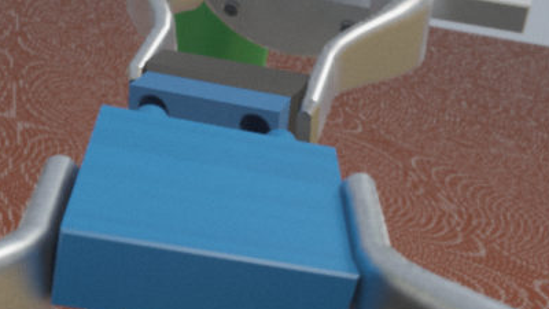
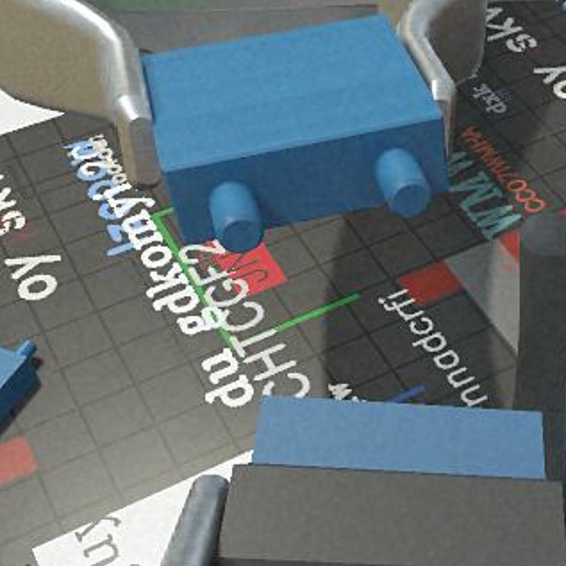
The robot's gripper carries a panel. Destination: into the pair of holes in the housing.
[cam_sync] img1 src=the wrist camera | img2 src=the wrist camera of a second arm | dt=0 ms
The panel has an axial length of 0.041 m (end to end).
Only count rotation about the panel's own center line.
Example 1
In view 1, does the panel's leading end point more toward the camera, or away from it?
away
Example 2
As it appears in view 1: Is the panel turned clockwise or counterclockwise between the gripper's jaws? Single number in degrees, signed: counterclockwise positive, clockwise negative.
-8
